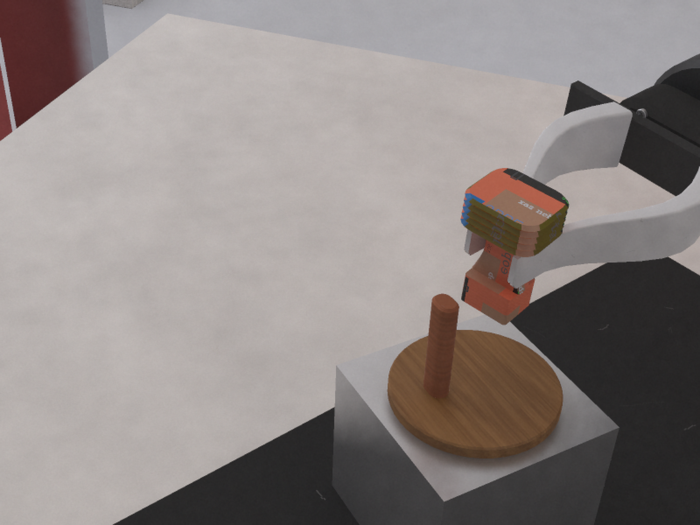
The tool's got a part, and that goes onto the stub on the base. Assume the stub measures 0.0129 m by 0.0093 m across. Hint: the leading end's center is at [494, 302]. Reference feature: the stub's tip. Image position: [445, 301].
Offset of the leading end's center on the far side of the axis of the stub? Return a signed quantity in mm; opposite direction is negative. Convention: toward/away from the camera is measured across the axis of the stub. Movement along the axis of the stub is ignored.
-11
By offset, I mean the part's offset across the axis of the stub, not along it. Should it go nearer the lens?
No
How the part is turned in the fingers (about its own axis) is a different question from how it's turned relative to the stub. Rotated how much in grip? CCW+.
+8°
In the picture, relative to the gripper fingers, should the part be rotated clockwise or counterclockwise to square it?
It should be rotated clockwise.
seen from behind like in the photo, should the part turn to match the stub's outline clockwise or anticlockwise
clockwise
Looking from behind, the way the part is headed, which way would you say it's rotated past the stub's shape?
Counterclockwise.
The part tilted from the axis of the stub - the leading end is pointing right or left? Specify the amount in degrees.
Left, 3 degrees
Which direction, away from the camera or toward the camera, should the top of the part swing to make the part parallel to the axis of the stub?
Away
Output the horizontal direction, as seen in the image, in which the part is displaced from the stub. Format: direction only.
right
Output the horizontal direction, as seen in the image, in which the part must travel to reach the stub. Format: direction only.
left
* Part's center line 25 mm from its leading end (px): [505, 253]
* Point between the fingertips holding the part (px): [490, 254]
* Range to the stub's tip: 43.0 cm
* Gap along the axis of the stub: 12 mm
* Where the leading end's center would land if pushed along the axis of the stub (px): [491, 324]
